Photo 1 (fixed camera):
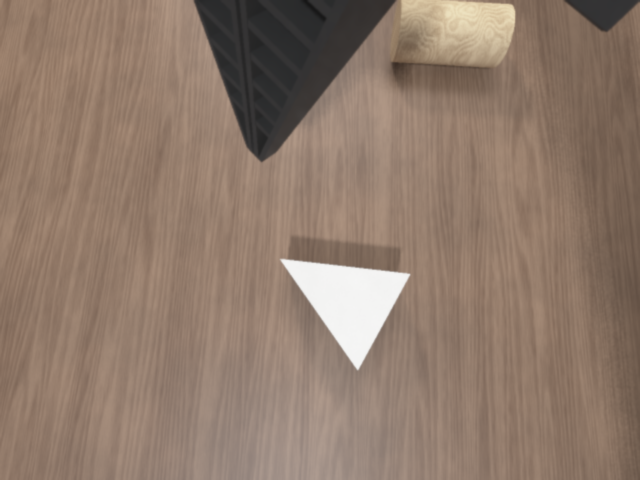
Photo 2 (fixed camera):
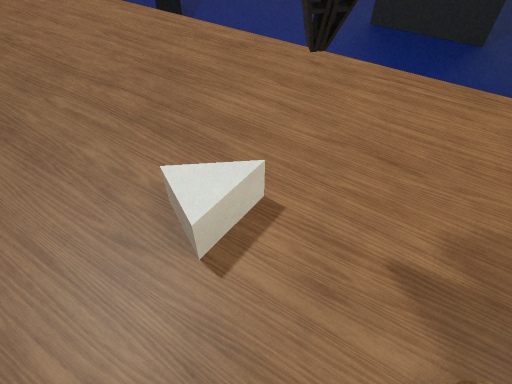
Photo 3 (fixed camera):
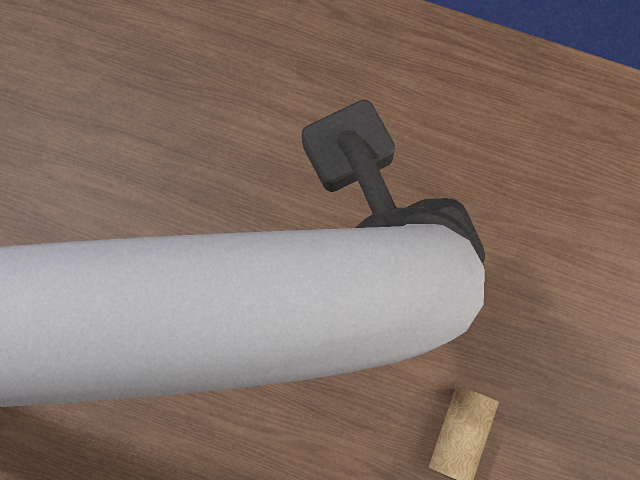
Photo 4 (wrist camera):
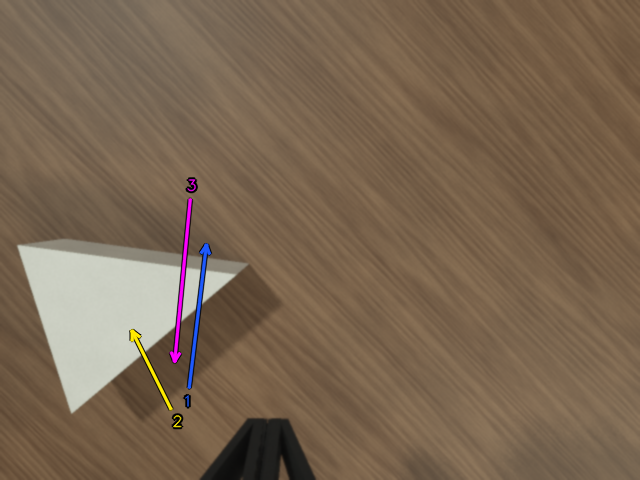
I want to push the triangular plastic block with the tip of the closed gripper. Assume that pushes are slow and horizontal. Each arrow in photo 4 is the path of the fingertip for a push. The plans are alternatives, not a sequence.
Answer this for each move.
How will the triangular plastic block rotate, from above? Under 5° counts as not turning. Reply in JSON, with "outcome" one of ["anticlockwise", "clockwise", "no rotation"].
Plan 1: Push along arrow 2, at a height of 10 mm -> {"outcome": "clockwise"}
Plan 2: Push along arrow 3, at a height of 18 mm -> {"outcome": "clockwise"}
